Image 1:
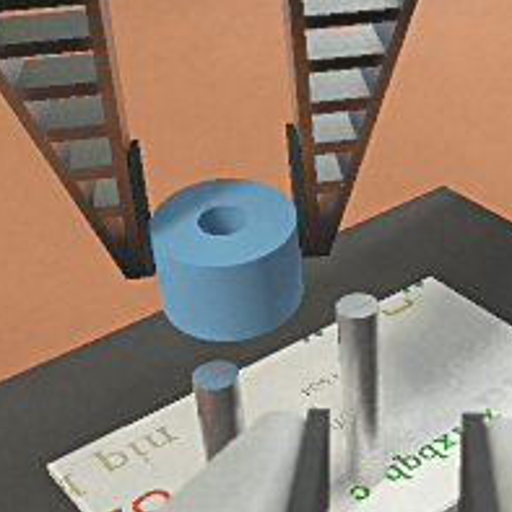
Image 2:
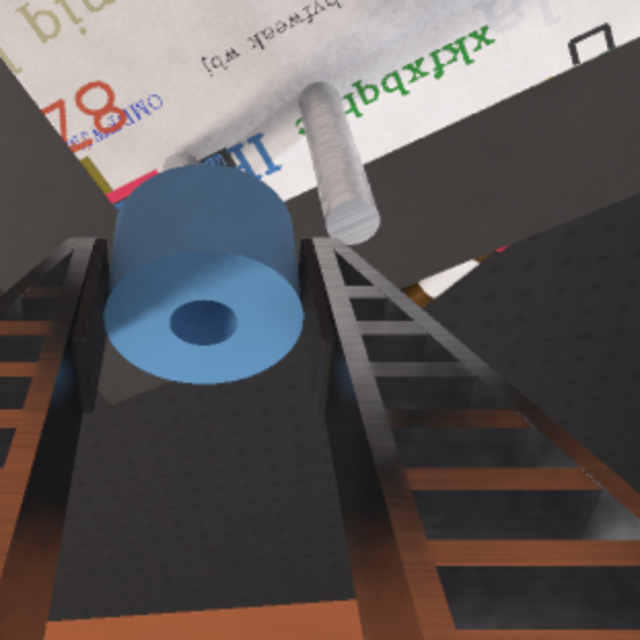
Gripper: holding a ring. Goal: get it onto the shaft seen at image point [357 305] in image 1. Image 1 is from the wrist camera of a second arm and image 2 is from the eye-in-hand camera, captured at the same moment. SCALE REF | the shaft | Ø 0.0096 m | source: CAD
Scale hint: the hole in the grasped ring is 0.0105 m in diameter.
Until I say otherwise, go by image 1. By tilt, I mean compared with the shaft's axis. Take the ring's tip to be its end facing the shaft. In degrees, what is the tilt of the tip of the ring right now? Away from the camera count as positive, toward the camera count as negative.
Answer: +7°
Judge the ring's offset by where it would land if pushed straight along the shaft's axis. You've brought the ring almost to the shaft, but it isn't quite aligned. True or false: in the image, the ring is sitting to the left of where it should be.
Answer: True
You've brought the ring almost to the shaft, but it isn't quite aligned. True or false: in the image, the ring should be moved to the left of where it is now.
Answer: False
